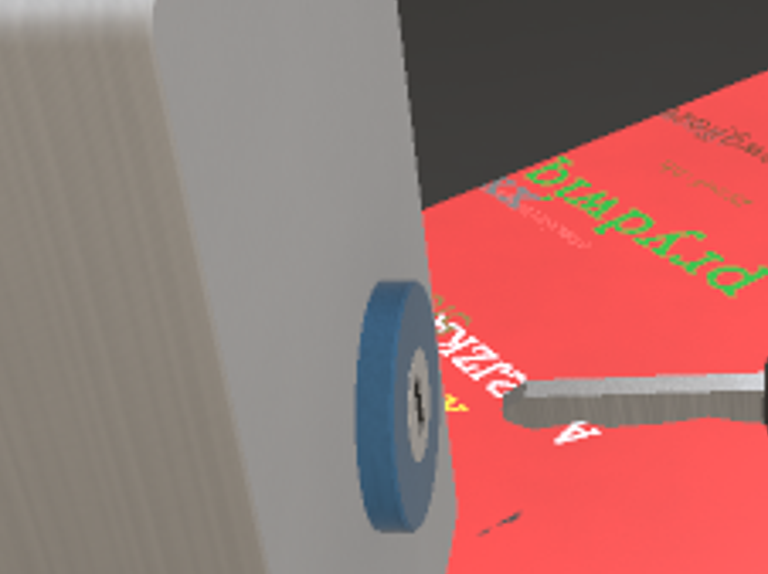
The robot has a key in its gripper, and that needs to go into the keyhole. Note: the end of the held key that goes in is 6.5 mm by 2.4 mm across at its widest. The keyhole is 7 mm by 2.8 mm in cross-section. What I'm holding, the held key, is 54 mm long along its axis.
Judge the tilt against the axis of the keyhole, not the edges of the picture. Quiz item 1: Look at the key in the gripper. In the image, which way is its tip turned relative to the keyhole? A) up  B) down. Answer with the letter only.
B
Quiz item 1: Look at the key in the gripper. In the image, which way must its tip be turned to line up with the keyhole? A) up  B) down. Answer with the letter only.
A
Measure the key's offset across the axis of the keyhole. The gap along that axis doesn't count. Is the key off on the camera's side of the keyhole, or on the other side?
the other side
